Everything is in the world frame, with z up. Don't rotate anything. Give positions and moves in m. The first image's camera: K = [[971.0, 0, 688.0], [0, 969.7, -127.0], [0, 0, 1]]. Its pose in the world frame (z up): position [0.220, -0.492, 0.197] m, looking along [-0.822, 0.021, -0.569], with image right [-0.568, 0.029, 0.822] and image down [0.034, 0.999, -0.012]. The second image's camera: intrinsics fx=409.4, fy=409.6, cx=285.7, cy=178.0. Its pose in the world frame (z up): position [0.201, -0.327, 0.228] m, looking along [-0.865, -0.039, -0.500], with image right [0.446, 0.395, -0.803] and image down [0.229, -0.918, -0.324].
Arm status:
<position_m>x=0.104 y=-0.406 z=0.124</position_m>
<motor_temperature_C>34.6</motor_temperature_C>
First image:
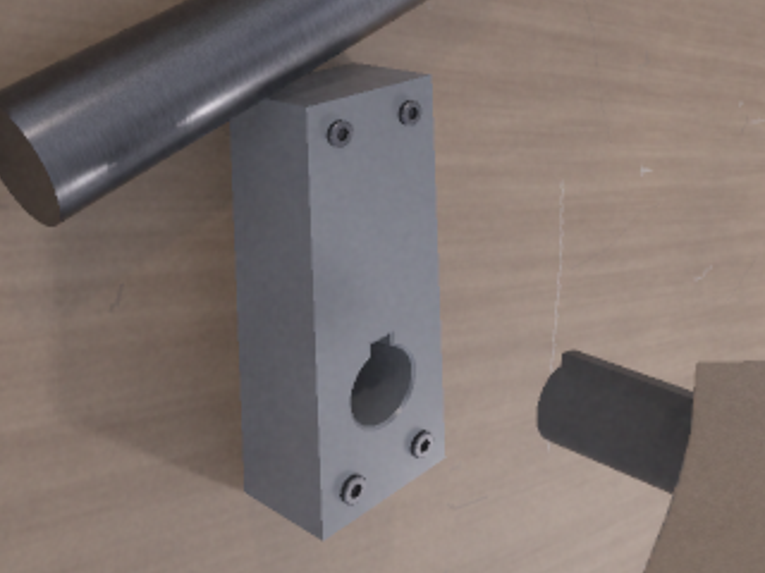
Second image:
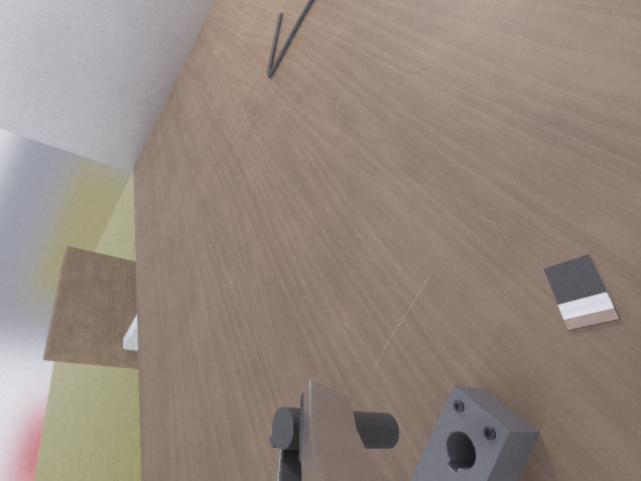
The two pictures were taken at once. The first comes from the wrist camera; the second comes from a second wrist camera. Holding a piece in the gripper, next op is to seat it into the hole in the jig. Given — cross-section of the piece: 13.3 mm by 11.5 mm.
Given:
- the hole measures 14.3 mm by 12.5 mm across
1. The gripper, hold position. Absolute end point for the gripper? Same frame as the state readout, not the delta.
x=0.104 y=-0.406 z=0.124
